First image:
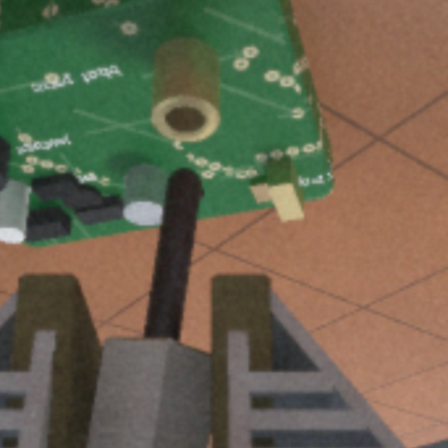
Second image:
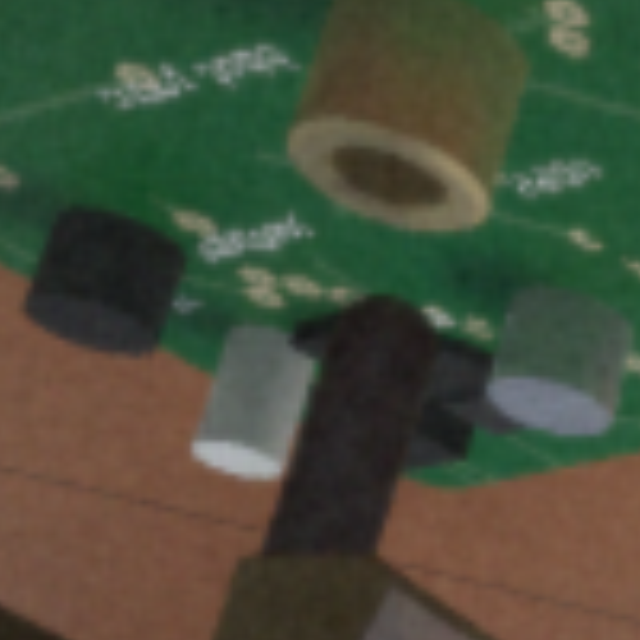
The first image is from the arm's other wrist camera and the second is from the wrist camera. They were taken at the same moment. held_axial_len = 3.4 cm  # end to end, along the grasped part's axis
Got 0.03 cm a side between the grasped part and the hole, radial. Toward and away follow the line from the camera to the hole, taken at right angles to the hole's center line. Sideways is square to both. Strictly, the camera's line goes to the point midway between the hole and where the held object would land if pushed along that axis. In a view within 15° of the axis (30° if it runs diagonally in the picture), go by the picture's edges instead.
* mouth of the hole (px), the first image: (185, 122)
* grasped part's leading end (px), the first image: (186, 170)
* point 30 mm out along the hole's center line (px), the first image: (181, 369)
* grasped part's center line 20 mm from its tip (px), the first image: (161, 337)
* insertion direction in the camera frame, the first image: [0.00, -0.94, 0.35]
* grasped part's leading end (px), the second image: (399, 300)
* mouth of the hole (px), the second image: (387, 184)
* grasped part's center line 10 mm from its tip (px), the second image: (336, 499)
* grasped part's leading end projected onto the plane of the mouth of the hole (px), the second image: (424, 216)
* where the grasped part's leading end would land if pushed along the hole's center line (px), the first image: (187, 135)
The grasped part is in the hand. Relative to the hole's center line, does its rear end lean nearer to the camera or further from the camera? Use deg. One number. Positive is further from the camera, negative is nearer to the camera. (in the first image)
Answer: +8
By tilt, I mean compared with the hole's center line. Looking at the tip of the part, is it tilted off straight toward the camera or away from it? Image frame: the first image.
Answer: Toward
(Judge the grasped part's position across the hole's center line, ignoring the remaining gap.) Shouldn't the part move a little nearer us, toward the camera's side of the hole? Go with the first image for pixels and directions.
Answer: Yes
